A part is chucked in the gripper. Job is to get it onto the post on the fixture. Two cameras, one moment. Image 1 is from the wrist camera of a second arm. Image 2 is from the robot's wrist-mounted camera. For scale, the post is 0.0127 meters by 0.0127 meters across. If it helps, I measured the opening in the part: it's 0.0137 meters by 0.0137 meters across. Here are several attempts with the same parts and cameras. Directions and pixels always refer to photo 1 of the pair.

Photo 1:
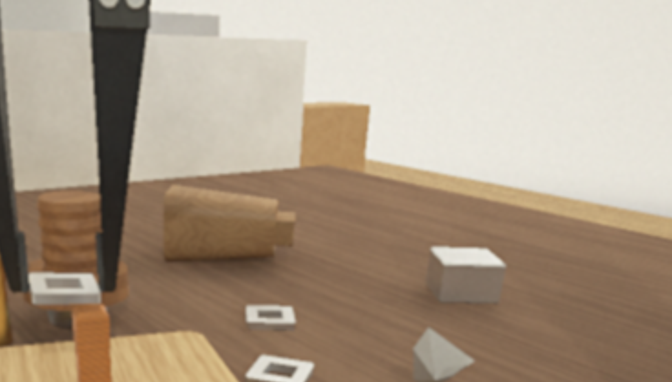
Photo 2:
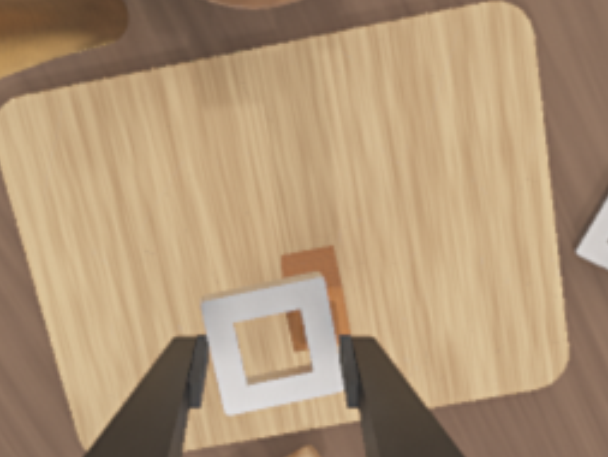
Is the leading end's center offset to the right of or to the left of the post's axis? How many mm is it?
9.6 mm left
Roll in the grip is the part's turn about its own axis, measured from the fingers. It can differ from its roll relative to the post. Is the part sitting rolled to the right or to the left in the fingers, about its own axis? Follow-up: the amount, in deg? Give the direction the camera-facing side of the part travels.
11 degrees right
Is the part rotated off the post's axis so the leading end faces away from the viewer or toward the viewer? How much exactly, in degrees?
0 degrees
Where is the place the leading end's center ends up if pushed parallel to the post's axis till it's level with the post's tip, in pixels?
(64, 309)

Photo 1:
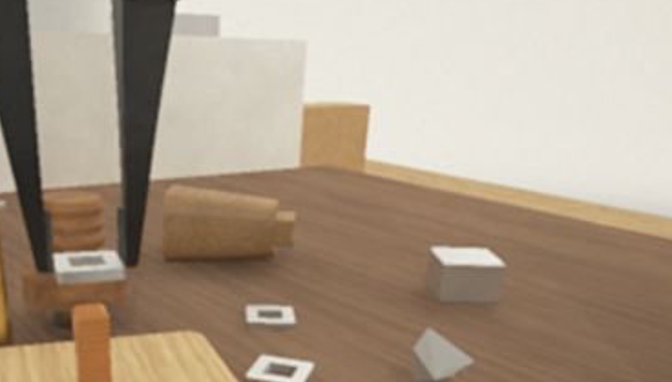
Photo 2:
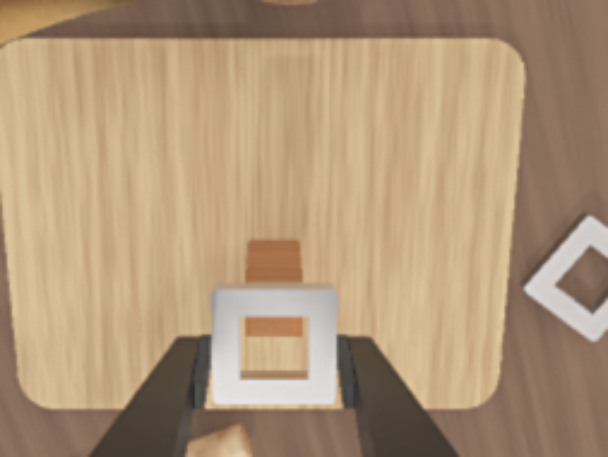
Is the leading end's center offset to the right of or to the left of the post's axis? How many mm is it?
0.0 mm
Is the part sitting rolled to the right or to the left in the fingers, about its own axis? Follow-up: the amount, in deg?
0 degrees
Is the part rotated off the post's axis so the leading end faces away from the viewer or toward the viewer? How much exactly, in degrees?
0 degrees
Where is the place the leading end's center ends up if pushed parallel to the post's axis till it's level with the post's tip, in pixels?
(89, 308)

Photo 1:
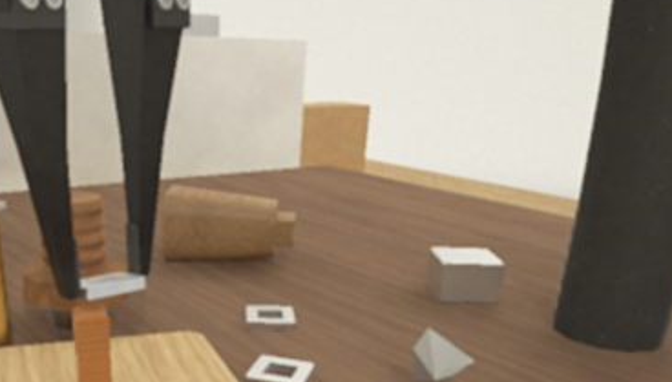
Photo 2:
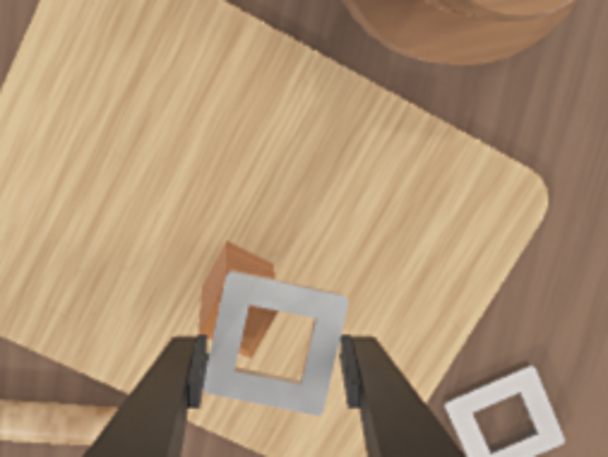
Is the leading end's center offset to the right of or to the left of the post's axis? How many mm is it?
6.6 mm right
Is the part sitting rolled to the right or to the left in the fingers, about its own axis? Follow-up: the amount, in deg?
12 degrees left
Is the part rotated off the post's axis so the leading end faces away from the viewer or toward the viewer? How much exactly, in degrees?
9 degrees toward
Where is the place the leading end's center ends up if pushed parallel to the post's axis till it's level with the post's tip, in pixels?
(106, 304)

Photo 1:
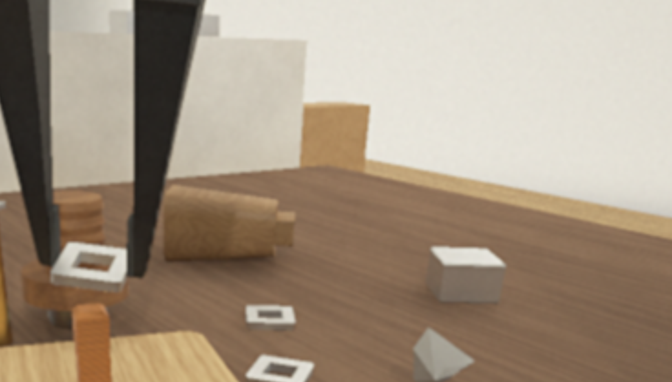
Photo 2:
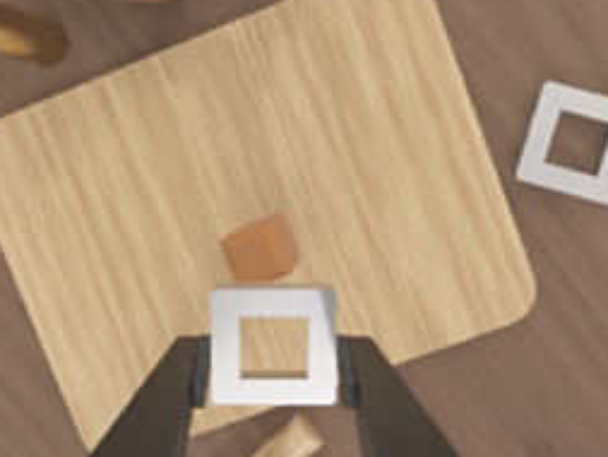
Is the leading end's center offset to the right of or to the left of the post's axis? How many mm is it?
2.3 mm right
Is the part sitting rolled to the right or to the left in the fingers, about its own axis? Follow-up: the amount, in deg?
0 degrees
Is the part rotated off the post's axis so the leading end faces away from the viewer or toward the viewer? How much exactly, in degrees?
12 degrees away
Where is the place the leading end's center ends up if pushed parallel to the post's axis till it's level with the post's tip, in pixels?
(96, 321)
